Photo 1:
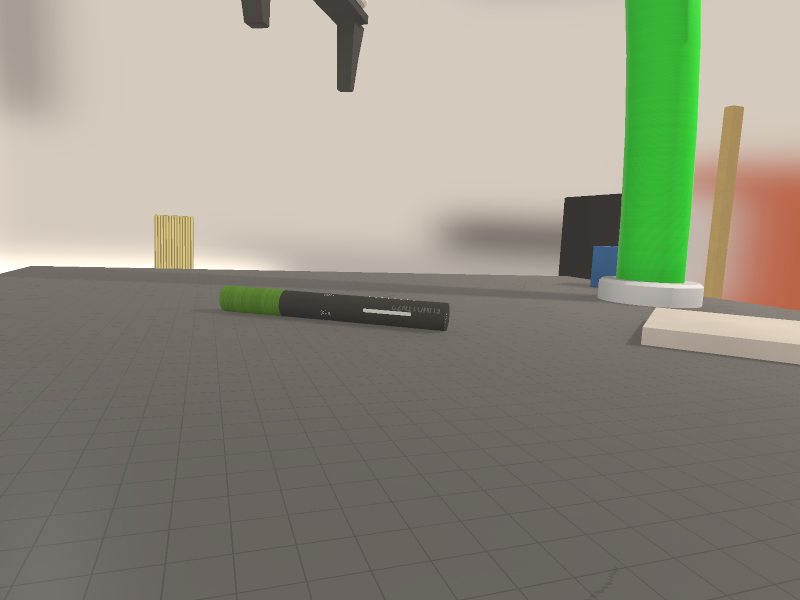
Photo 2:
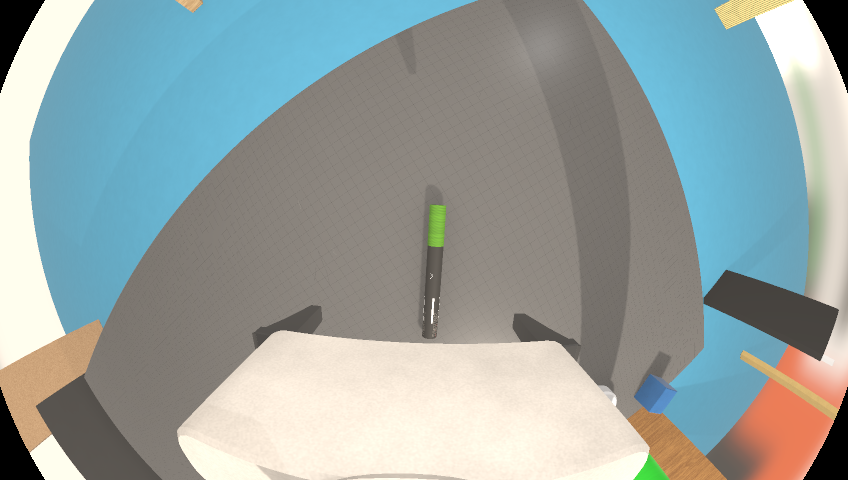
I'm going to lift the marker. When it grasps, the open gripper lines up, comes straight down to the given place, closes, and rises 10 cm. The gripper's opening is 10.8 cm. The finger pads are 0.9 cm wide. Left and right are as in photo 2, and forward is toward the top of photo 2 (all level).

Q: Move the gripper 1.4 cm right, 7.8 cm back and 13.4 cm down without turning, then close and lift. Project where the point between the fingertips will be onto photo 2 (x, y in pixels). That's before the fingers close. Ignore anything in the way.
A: (432, 332)

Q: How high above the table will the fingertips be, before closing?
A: 0.8 cm

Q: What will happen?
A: It's held firmly, and lifts cleanly.
